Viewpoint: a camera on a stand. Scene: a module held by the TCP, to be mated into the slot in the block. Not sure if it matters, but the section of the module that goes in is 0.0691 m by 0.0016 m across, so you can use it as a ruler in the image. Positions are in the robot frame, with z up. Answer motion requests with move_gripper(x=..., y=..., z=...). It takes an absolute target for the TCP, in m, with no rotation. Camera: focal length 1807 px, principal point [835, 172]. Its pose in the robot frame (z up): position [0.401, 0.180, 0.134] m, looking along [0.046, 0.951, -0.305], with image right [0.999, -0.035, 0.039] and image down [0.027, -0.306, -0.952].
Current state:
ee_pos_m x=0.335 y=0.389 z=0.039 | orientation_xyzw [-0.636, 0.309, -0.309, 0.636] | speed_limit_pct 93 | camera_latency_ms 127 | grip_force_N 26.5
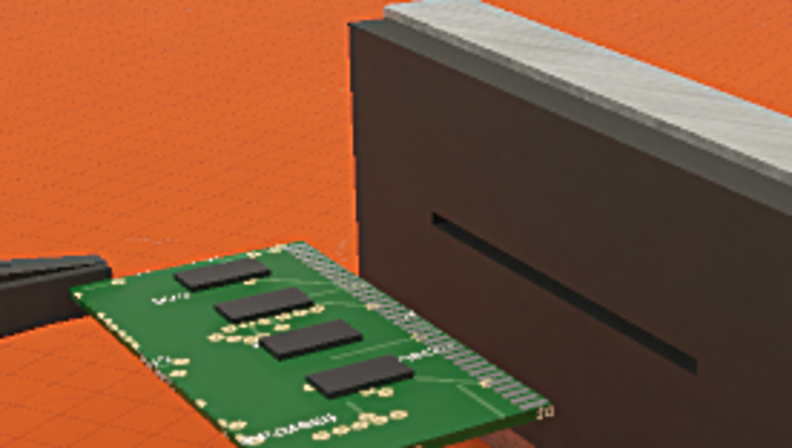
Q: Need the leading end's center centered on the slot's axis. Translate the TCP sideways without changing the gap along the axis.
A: move_gripper(x=0.335, y=0.389, z=0.039)
